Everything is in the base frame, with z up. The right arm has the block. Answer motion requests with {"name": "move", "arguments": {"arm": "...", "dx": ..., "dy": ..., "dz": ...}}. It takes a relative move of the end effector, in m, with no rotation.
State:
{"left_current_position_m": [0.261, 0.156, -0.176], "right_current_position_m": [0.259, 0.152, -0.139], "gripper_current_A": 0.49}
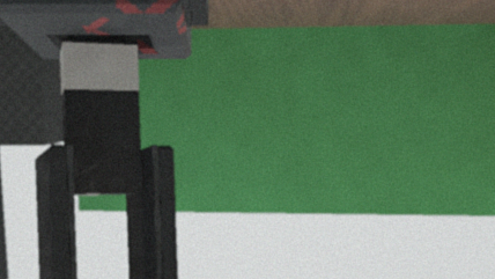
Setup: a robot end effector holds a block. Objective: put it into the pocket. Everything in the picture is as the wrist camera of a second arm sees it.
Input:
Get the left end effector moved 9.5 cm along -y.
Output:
{"name": "move", "arguments": {"arm": "left", "dx": 0.000, "dy": -0.095, "dz": 0.000}}
